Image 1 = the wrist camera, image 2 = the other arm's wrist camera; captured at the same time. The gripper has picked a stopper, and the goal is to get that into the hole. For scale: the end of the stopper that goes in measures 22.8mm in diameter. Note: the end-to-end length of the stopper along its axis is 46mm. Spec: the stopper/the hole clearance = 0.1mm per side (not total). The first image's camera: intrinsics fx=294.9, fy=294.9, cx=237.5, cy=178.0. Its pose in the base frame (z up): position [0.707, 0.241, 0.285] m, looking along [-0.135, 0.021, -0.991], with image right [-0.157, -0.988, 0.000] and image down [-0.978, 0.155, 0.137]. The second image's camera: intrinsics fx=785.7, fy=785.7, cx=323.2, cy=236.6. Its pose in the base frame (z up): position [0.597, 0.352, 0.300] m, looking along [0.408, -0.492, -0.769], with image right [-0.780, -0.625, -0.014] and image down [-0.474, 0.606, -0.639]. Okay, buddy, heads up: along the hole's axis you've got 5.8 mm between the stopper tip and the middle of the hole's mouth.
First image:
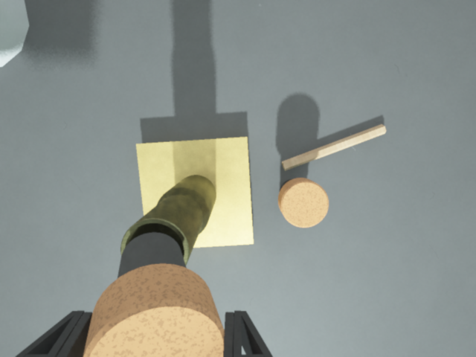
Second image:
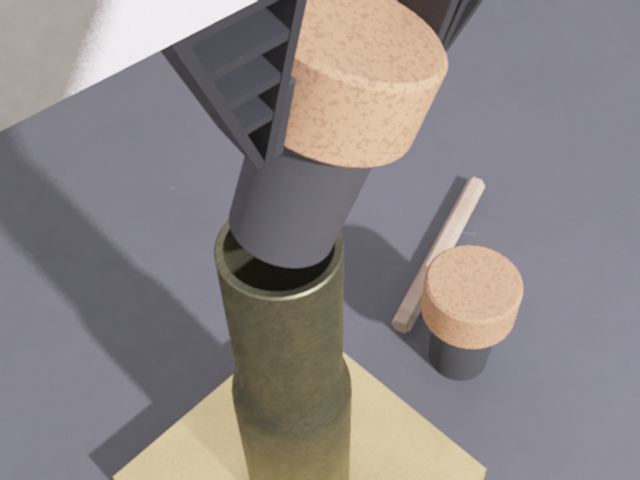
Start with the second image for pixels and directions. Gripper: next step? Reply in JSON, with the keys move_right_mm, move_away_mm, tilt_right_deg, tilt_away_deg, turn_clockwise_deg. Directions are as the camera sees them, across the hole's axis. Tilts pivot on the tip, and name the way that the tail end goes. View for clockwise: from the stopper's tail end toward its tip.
{"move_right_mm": -0.9, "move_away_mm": 0.1, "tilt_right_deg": -19, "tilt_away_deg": -4, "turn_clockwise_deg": 0}

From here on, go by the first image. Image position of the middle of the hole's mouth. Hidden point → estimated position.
(154, 251)

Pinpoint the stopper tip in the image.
(152, 259)

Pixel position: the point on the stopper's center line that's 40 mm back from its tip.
(157, 343)

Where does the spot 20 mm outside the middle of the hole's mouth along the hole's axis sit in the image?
(137, 275)

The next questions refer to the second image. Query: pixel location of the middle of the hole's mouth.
(278, 245)

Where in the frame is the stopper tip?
(281, 227)

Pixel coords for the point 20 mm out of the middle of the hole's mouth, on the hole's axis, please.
(272, 177)

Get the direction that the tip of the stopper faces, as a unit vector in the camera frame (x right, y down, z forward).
[-0.30, 0.69, 0.66]

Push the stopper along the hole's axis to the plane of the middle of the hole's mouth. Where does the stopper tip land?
(283, 245)

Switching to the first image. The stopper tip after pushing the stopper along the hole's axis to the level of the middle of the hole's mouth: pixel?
(156, 253)

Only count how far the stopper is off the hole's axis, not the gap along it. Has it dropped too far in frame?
Yes

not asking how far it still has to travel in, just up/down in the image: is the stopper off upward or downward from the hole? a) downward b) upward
a
